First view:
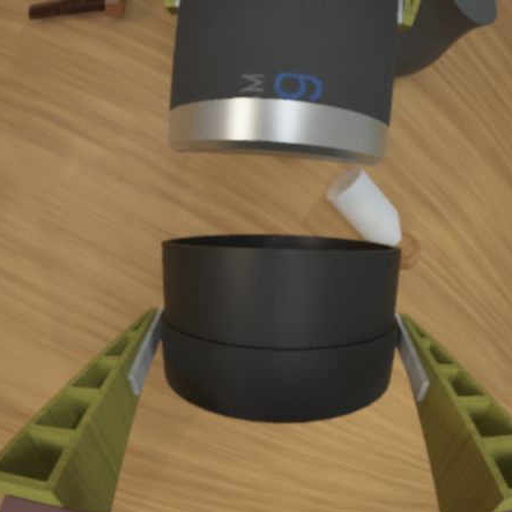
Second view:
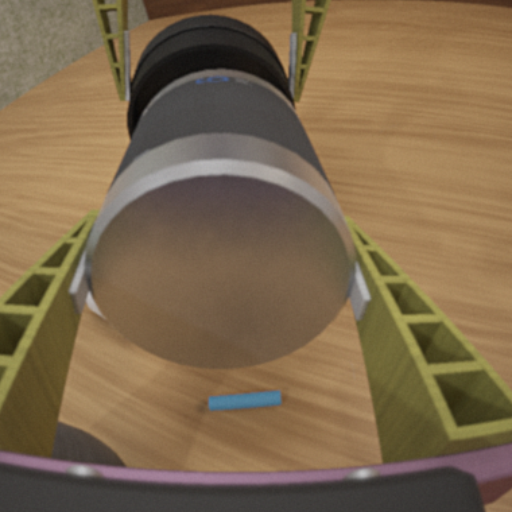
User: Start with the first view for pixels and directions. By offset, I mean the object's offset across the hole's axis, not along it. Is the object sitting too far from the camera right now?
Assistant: No
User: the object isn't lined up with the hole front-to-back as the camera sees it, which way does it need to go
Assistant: back, away from the camera
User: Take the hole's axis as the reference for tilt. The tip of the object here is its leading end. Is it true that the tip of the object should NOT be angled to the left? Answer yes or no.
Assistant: yes
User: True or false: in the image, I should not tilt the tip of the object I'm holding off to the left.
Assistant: True
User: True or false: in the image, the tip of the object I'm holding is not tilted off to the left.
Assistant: False
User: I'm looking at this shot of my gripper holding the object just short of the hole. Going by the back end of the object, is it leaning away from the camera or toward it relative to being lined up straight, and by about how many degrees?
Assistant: Toward the camera, 8°
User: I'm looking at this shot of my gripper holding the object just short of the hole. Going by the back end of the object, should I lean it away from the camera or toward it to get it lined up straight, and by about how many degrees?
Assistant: Away from the camera, 8°
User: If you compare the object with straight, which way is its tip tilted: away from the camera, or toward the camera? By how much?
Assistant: Away from the camera, 8 degrees
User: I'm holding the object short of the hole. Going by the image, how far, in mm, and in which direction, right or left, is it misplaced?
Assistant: 2 mm, left
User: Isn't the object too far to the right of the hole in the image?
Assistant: No
